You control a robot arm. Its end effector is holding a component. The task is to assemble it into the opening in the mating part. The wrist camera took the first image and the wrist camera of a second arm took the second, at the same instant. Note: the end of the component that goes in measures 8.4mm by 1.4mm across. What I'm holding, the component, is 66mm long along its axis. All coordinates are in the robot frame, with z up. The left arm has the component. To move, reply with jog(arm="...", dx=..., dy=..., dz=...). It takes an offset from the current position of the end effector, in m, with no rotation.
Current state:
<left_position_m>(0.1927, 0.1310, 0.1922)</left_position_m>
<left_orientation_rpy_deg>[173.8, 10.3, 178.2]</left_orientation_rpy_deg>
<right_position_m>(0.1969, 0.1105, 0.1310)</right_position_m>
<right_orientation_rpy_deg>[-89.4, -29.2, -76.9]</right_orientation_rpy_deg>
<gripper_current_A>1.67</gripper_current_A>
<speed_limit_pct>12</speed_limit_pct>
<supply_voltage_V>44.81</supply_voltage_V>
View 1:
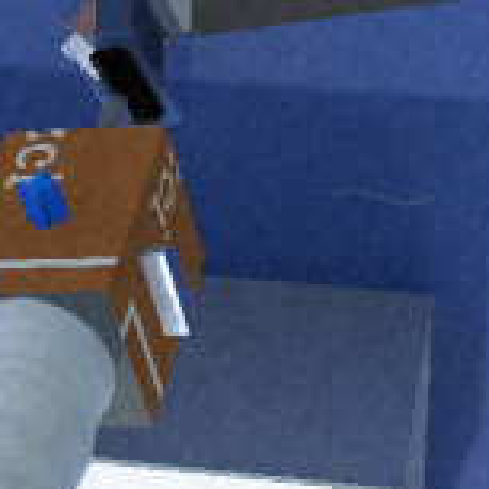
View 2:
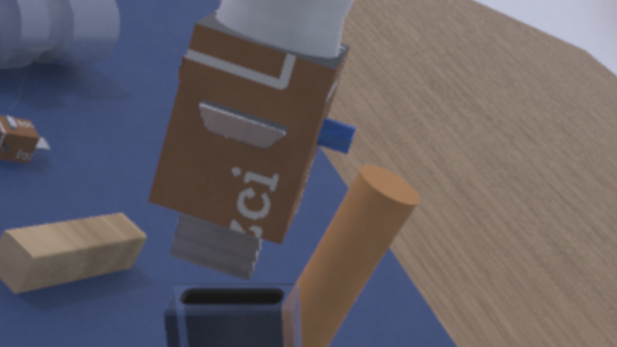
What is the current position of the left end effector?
(0.1927, 0.1310, 0.1922)
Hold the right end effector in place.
jog(arm="right", dx=0.0000, dy=0.0000, dz=0.0000)
